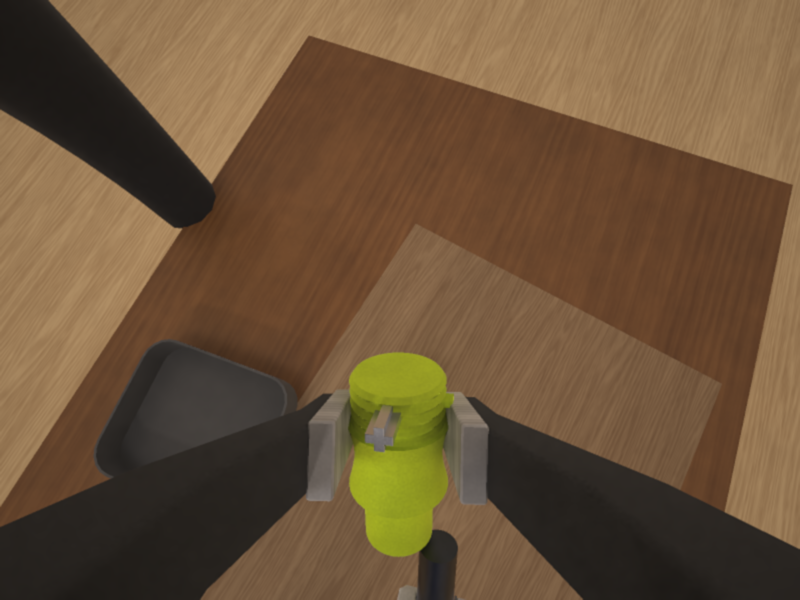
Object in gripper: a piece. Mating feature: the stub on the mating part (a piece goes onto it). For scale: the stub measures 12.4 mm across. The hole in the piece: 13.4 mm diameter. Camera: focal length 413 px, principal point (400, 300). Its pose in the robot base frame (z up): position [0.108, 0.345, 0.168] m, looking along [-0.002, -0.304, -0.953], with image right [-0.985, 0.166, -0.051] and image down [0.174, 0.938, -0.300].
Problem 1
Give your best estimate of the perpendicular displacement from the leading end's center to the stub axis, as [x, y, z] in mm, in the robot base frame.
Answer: [-12.2, 5.6, 3.8]

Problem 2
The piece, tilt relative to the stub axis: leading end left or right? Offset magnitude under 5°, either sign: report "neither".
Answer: neither

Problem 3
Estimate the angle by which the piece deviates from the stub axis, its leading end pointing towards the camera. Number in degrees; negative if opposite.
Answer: -1

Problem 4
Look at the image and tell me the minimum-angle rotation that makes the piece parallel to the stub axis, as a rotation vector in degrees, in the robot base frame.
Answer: [1, -1, -1]

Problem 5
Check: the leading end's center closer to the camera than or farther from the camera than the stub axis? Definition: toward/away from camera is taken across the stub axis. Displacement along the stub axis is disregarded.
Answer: farther

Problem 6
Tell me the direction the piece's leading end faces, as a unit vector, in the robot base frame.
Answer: [0.16, 0.79, -0.60]

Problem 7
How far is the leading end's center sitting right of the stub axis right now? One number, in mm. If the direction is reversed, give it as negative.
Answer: -13.1

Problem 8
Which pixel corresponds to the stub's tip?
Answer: (438, 545)

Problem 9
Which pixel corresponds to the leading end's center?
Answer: (399, 527)

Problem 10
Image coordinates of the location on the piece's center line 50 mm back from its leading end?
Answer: (398, 397)

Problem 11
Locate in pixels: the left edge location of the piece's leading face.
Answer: (366, 524)

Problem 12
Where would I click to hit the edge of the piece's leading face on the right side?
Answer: (432, 529)

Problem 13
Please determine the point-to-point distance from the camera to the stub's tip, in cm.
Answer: 15.5 cm

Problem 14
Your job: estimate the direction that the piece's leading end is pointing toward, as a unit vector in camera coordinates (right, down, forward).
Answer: [0.01, 0.94, 0.33]

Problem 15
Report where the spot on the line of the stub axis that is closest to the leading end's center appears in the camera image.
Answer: (438, 542)

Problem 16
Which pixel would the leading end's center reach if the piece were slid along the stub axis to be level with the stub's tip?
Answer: (399, 530)

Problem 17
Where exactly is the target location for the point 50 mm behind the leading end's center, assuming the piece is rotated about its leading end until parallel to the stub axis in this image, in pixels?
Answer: (402, 395)
